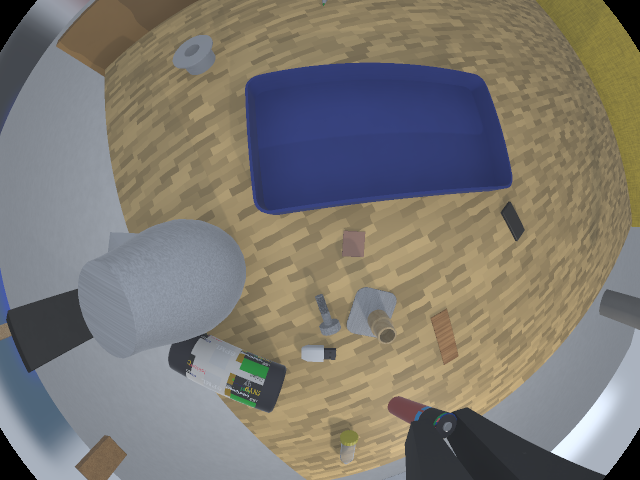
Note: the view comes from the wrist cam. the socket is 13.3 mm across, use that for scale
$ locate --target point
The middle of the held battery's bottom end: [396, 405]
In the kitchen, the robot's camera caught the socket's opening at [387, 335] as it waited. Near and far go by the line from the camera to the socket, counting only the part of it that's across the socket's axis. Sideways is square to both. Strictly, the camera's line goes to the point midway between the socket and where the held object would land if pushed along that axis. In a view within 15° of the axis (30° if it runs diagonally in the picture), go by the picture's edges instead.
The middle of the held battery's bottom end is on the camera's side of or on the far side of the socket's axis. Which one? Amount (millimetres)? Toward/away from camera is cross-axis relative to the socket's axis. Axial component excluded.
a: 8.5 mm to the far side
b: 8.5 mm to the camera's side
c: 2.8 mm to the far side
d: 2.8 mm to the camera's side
b
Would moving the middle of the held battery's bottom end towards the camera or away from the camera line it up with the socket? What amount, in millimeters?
8.5 mm away
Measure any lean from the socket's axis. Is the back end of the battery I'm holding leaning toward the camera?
Yes.
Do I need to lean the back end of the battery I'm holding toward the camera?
No.
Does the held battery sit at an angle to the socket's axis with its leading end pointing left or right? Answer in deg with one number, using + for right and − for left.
-19.5
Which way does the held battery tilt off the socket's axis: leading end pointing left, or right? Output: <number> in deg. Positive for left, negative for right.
19.5
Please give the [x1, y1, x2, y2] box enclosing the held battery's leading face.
[387, 396, 405, 414]
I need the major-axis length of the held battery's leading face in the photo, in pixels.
19
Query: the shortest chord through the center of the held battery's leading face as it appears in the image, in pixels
16
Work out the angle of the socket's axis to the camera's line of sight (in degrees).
32.3
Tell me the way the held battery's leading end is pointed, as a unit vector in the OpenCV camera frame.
[-0.11, 0.44, 0.89]
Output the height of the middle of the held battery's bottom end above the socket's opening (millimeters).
82.9
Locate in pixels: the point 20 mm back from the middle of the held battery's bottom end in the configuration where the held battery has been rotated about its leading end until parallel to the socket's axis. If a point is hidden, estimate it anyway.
[407, 432]
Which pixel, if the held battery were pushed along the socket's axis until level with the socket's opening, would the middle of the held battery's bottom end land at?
[368, 336]
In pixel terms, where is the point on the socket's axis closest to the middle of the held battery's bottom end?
[425, 401]
